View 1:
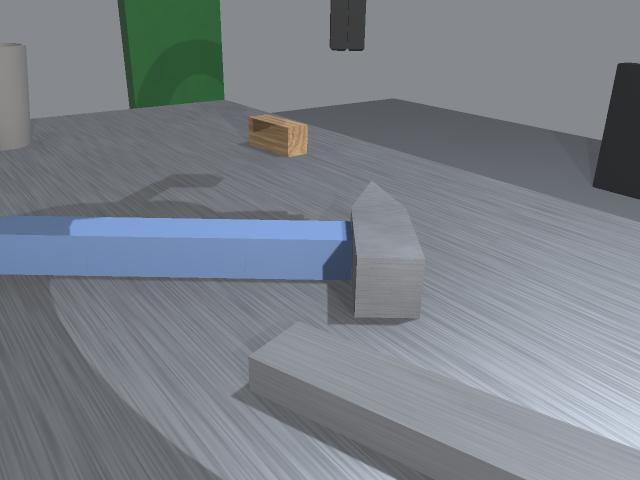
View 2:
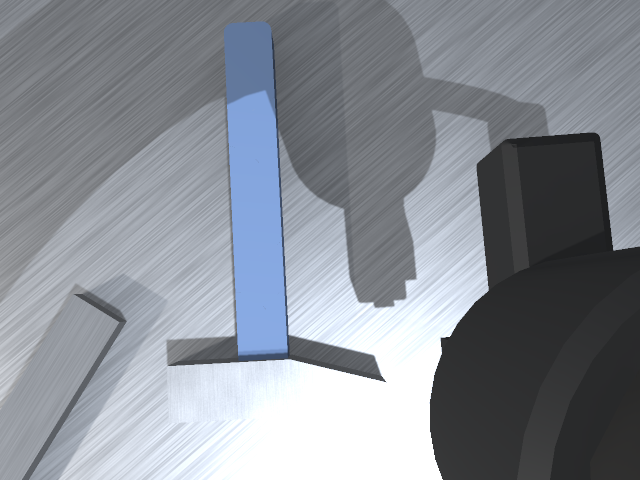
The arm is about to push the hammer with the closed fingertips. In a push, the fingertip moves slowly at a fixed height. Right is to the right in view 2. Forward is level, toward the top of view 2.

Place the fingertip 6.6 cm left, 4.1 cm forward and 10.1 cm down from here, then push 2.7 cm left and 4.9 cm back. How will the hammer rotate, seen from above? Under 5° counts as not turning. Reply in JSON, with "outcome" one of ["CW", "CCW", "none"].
{"outcome": "CCW"}
